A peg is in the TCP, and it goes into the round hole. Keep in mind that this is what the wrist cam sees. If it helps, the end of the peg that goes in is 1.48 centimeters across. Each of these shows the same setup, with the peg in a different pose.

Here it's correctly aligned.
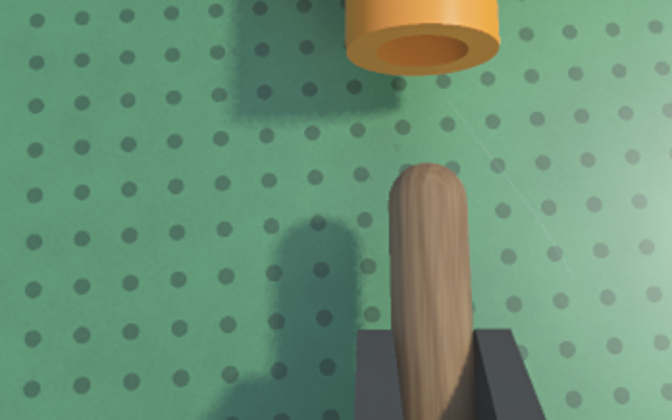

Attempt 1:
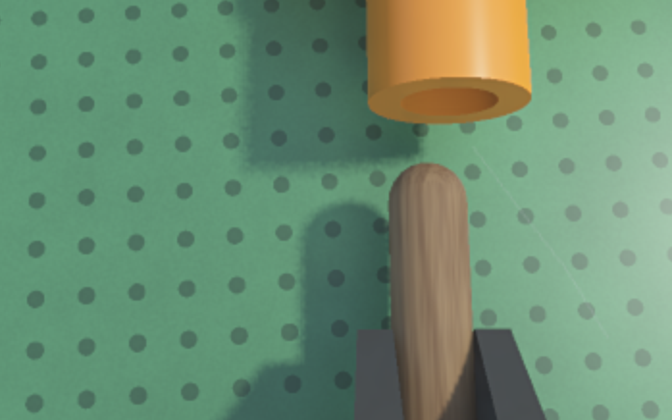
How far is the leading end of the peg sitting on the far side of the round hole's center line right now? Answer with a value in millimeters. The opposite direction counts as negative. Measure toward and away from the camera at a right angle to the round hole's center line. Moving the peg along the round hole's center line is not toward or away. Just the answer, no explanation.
7.7
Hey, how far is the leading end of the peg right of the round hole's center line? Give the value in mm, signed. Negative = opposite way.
-4.7
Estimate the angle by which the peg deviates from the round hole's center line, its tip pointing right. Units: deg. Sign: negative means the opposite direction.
0
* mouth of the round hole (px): (449, 102)

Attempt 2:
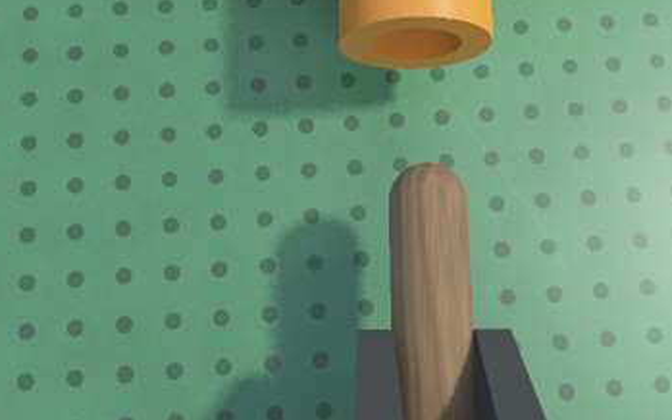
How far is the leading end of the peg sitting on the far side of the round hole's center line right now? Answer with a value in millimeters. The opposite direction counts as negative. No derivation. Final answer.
0.3
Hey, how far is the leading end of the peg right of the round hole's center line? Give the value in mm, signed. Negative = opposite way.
1.4
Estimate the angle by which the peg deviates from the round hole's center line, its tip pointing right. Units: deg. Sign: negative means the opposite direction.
0
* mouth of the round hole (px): (415, 44)
